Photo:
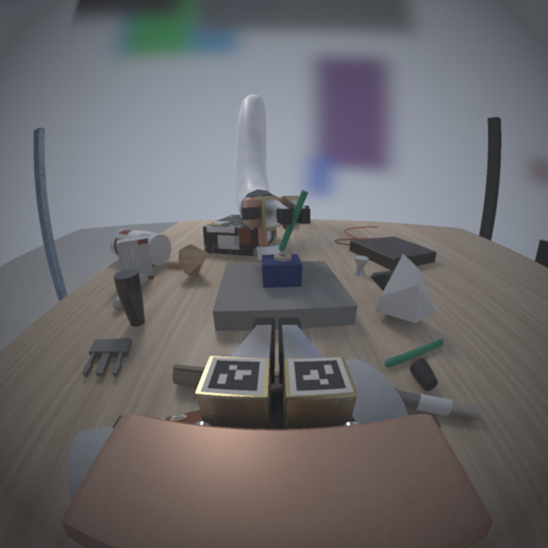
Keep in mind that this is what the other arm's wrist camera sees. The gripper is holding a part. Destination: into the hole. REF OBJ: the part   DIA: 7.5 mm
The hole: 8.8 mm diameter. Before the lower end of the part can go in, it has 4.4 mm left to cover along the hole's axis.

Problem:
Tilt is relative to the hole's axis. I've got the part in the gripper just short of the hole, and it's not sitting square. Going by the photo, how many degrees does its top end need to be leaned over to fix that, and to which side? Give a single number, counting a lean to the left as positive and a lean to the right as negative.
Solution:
20.1°
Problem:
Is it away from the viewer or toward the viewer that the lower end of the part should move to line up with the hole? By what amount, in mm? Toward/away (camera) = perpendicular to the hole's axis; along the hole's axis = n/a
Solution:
Hard to tell from this view: probably between 11 mm toward and 4 mm away. A closer look or another angle would help.
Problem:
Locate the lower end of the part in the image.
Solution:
(280, 250)
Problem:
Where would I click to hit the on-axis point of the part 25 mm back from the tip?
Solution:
(288, 231)
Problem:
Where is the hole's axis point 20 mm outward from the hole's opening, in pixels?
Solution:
(282, 238)
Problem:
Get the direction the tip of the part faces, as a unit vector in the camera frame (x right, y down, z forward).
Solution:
[-0.35, 0.83, 0.43]
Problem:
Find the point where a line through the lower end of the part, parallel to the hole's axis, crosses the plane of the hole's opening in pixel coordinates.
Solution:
(280, 254)
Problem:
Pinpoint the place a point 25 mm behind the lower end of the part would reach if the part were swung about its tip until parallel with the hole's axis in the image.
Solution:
(280, 229)
